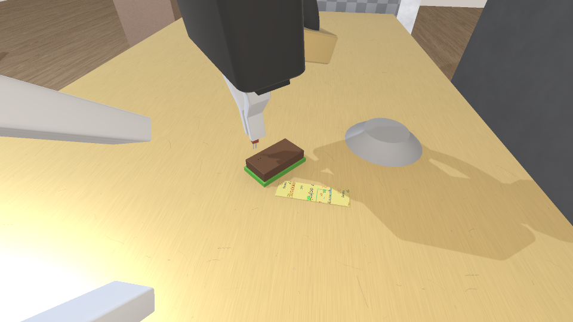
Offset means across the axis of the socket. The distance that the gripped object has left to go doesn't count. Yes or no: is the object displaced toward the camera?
No

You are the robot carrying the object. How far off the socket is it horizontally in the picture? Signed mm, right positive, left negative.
-3.9 mm

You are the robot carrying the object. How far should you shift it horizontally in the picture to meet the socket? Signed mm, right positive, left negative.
+3.9 mm

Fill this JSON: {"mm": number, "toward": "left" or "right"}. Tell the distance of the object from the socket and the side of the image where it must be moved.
{"mm": 3.9, "toward": "right"}
